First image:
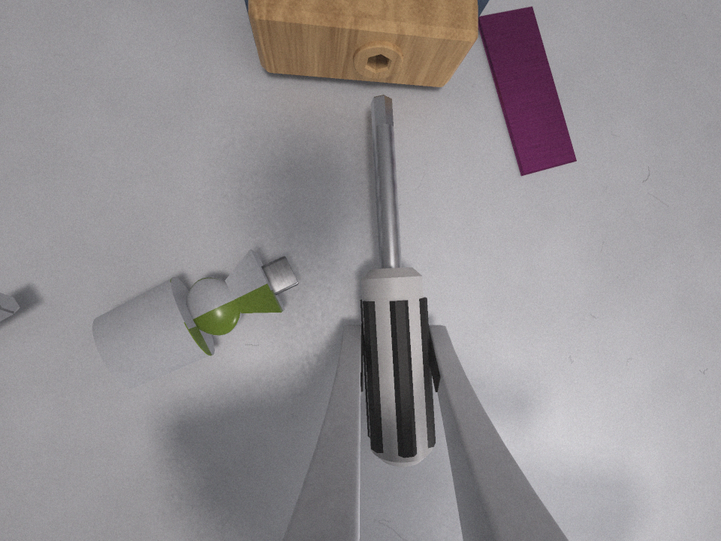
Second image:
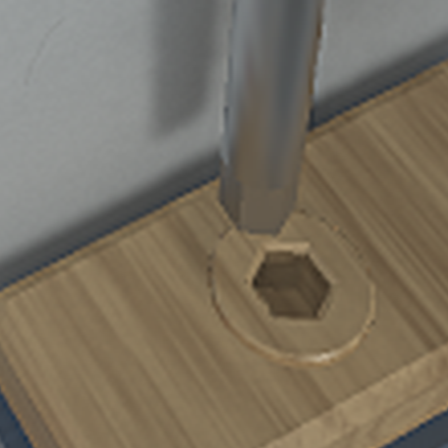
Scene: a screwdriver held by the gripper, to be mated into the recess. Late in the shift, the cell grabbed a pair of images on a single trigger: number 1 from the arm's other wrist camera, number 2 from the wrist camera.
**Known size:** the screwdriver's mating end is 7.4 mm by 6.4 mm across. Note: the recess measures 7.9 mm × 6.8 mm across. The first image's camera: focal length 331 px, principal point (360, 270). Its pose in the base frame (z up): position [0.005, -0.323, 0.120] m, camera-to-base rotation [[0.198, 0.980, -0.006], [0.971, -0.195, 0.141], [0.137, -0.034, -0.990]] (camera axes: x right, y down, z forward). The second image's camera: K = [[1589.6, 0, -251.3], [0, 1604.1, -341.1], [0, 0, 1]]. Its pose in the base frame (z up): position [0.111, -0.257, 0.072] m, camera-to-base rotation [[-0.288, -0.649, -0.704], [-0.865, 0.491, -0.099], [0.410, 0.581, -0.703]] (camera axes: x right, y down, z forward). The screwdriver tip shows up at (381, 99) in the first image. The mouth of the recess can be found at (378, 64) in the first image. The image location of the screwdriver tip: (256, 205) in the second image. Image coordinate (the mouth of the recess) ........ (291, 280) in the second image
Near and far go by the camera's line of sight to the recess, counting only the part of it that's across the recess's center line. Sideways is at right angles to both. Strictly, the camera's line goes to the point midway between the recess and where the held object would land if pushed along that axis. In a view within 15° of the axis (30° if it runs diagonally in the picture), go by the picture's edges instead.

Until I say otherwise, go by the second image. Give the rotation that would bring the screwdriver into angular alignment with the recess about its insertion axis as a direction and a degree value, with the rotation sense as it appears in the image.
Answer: anticlockwise 5 deg
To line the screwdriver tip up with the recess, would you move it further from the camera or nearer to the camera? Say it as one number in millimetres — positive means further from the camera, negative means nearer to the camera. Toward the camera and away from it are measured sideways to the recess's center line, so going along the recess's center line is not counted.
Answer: -1.6
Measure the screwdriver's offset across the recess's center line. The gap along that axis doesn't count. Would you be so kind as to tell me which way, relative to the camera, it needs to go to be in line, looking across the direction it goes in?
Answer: Toward the camera
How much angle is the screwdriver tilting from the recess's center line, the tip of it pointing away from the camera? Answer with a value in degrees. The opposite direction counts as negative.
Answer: 2
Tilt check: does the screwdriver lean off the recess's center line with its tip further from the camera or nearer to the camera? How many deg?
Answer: Further, 2 degrees
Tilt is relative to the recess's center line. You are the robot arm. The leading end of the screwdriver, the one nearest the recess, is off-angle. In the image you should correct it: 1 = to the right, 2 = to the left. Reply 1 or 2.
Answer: 2
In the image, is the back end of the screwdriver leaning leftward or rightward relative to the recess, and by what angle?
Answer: Leftward, 2°
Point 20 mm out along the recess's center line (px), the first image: (378, 125)
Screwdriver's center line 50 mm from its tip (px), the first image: (389, 247)
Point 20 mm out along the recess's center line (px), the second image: (317, 177)
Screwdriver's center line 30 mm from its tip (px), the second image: (274, 37)
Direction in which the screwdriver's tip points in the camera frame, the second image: [0.16, 0.72, 0.68]
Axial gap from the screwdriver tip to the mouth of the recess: 9.0 mm
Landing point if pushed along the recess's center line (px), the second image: (247, 250)
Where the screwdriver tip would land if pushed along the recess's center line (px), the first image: (381, 73)
